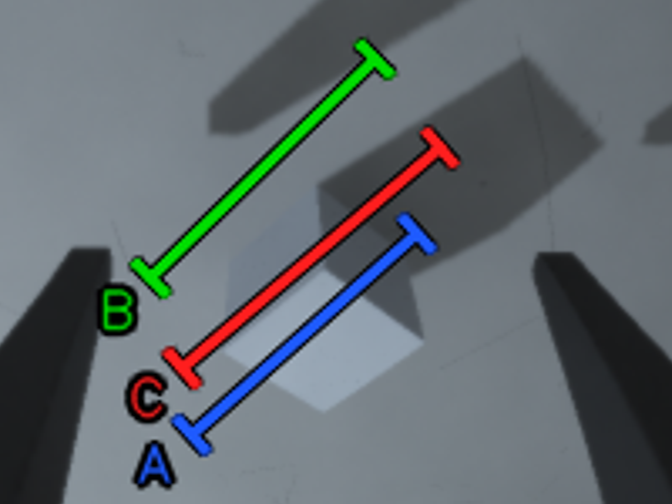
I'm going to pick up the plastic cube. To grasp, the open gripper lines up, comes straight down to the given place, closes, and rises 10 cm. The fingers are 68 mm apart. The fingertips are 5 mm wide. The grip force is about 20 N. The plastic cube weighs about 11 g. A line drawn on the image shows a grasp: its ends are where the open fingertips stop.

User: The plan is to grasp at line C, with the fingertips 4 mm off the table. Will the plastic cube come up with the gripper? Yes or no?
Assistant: Yes
